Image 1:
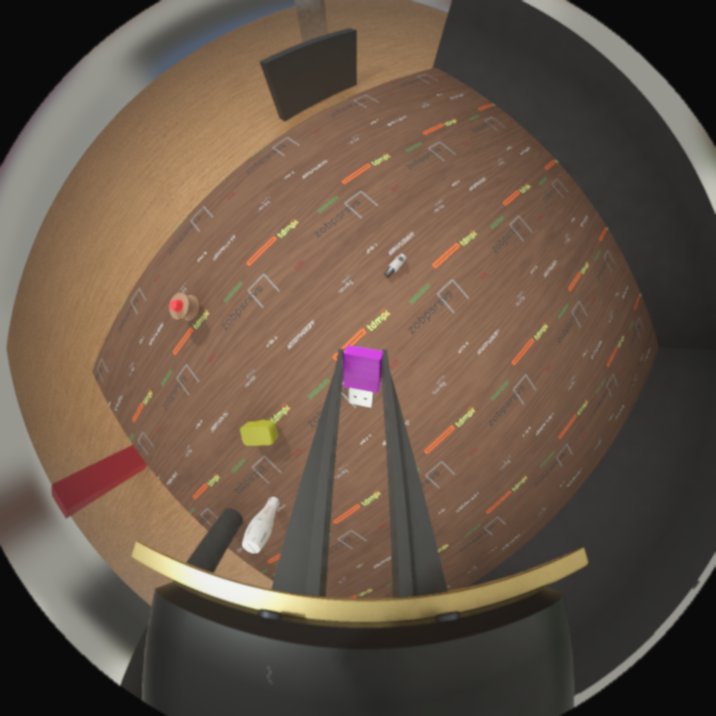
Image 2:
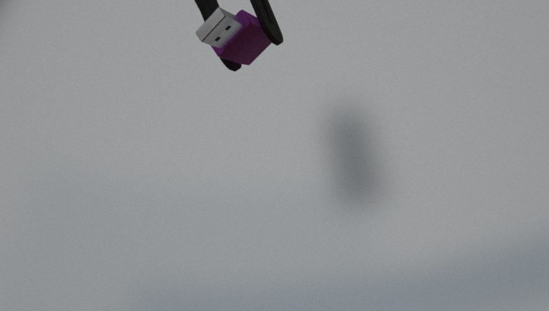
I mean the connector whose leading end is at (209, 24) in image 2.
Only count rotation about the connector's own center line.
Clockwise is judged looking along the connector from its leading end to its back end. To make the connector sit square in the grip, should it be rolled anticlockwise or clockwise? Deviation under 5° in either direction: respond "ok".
clockwise
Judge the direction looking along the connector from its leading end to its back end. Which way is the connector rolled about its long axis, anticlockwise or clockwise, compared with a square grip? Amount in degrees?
13° anticlockwise
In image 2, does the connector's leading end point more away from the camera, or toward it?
toward
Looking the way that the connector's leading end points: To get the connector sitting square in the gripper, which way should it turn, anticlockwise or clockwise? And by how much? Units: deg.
13° anticlockwise
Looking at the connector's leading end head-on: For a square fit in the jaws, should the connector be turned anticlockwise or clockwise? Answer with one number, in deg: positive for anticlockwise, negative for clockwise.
-13
